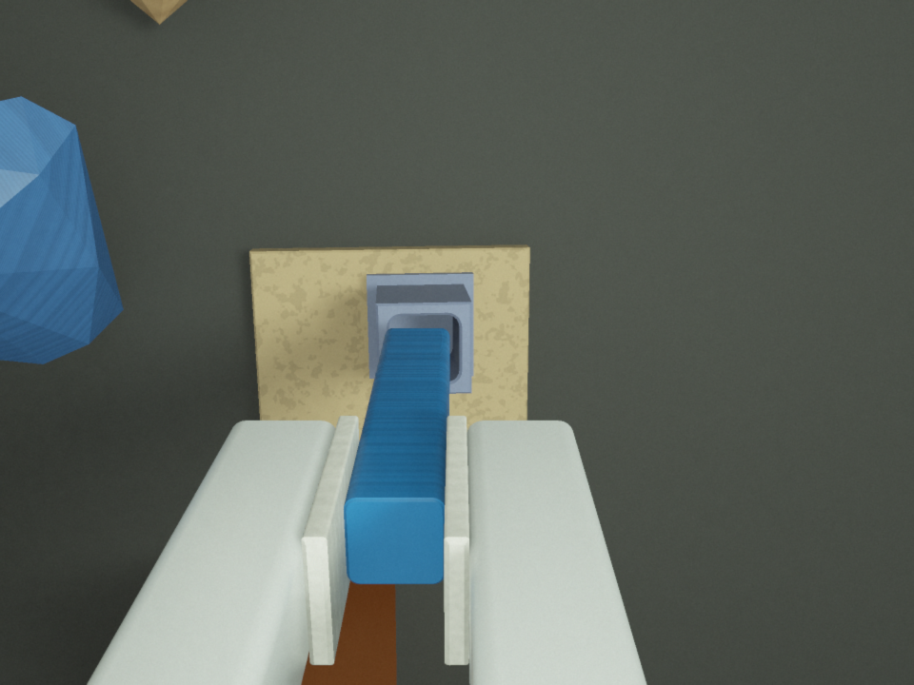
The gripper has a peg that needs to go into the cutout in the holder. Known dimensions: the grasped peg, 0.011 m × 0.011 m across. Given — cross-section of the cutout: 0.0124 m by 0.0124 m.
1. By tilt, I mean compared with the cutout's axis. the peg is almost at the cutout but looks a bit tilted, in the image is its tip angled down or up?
its tip is angled up.
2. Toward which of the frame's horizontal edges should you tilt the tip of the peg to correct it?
Toward the bottom edge
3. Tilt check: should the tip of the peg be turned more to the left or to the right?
left
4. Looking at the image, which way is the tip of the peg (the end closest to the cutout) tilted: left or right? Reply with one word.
right
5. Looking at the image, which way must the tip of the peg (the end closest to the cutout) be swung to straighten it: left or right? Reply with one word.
left
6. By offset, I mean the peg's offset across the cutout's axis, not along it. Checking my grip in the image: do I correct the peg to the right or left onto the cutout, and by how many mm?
Right, 1.4 mm
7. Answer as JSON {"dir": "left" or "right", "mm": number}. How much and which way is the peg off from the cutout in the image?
{"dir": "left", "mm": 1.4}
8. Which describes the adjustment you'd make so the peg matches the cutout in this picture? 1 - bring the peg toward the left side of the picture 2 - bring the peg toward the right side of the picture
2
